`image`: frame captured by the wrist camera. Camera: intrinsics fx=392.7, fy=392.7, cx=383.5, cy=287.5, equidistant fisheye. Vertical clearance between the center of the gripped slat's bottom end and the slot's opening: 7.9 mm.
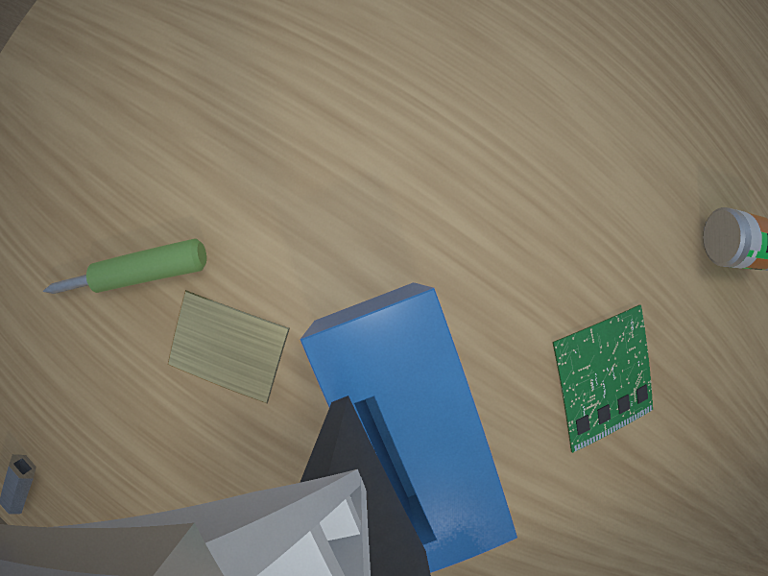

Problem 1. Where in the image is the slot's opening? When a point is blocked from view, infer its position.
[399, 480]

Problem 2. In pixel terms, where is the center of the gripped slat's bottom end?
[381, 484]

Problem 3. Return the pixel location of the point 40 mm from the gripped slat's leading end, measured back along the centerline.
[384, 556]

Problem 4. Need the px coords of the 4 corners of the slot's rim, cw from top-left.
[354, 403], [373, 396], [436, 540], [419, 546]

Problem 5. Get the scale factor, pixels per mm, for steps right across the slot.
2.8

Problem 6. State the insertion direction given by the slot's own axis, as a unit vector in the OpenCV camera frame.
[-0.07, -0.05, 1.00]

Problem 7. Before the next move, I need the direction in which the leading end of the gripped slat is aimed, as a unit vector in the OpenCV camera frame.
[-0.02, 0.01, 1.00]

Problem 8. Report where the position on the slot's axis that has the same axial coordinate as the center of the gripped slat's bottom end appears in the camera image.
[401, 492]

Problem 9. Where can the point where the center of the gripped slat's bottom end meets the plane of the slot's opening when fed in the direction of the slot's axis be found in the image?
[380, 472]

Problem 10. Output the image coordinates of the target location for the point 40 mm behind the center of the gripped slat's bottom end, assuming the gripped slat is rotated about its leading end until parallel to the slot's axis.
[392, 563]

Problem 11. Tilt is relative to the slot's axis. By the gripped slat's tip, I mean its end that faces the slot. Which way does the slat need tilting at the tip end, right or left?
Left

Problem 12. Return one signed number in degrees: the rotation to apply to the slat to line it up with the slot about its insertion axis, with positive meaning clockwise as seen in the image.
2

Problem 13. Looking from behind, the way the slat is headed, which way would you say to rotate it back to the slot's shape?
Clockwise.

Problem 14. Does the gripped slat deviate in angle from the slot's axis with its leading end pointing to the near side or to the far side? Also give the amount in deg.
Far side, 4°

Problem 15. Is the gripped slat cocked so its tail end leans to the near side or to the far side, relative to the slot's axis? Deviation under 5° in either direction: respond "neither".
neither

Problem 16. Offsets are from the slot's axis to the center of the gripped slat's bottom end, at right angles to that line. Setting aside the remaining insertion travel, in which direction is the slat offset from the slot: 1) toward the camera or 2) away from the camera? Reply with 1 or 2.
1

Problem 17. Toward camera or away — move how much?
4.6 mm away from the camera.

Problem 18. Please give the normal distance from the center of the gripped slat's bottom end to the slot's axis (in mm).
7.6 mm
